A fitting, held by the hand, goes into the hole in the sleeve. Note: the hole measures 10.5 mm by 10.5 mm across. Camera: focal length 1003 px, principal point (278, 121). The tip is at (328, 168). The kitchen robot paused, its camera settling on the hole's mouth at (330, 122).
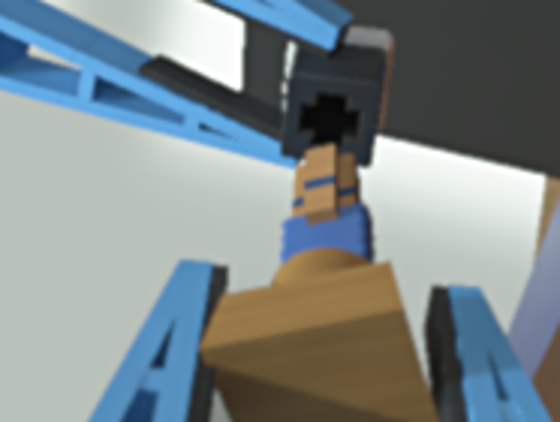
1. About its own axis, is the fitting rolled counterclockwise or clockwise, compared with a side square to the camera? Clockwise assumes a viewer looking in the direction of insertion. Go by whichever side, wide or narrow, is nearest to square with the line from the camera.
Counterclockwise
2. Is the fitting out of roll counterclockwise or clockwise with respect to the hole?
Counterclockwise
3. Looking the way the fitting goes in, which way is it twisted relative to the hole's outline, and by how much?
Counterclockwise, 21°
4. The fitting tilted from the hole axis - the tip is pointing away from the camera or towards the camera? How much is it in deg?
3 deg towards
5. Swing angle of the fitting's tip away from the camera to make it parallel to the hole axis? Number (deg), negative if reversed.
3
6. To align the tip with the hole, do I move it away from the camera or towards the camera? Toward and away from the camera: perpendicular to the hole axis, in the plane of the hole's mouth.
Away
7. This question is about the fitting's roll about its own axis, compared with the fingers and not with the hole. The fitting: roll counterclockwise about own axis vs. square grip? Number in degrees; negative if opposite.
21
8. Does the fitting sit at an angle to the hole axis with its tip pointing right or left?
Left
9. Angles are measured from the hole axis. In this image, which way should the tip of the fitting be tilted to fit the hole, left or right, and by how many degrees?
Right, 5 degrees
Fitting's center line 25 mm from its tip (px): (327, 262)
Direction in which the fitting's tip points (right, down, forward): [0.05, -0.49, 0.87]
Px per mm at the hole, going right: 5.5
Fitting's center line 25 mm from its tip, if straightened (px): (314, 253)
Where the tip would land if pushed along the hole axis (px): (336, 115)
